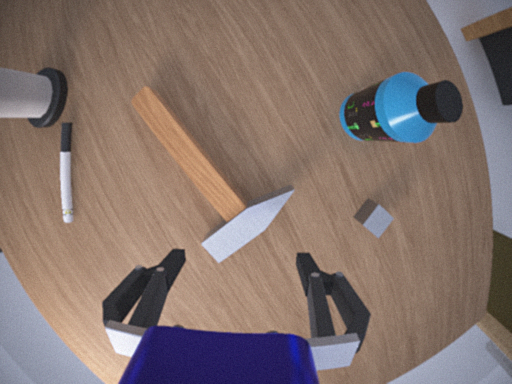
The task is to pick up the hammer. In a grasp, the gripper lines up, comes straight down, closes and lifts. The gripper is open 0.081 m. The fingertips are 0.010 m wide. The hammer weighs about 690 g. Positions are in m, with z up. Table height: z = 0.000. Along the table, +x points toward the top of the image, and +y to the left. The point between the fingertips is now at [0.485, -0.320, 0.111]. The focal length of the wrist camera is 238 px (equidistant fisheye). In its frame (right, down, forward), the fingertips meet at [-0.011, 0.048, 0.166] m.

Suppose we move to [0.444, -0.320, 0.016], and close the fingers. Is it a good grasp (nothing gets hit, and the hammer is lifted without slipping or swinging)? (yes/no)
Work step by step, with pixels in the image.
Open fingertips: [211, 249] and [281, 251]
Their height above the table: 0.016 m
Way in: a finger hits the hammer at [209, 250].
Answer: no

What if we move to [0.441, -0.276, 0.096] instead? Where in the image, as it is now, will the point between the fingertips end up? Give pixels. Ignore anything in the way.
[192, 292]

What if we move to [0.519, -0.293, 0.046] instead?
[215, 192]

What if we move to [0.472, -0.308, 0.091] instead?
[227, 260]

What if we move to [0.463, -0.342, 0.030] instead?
[266, 241]
